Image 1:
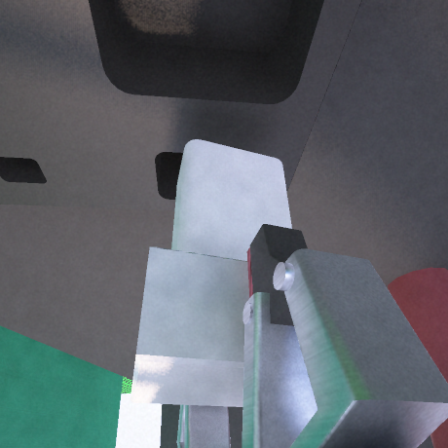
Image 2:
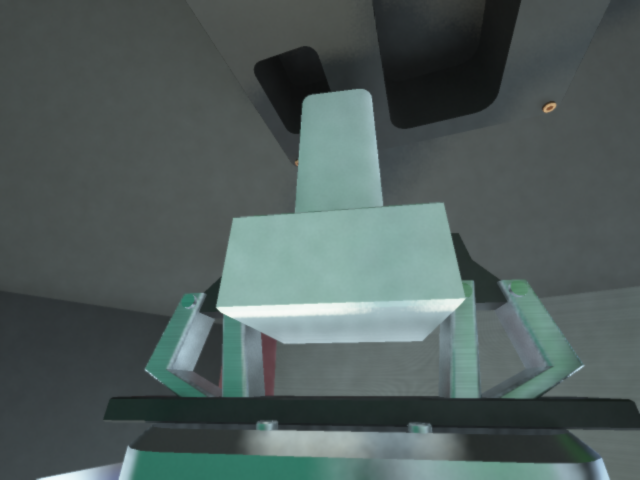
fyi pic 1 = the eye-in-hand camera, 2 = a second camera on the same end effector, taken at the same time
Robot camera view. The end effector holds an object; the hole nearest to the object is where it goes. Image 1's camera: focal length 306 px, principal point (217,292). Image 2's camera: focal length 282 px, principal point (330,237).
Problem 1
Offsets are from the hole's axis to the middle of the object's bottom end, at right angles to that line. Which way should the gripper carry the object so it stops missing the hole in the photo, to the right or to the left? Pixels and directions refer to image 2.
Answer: It should carry it to the left.
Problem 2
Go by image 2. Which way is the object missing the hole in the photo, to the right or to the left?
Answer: It's missing it to the right.
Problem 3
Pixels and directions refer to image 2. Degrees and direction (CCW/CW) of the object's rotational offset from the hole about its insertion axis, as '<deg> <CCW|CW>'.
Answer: 10 CW
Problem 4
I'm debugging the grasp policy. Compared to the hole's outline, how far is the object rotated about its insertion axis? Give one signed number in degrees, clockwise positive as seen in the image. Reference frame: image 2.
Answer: 10°
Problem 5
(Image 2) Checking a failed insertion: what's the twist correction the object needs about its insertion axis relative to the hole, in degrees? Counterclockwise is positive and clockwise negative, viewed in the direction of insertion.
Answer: 10°
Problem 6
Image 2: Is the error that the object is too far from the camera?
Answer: Yes
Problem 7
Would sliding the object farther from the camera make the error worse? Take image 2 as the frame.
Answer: Yes
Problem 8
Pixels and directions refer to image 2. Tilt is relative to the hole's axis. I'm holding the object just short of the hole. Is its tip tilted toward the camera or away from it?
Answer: Away from the camera.
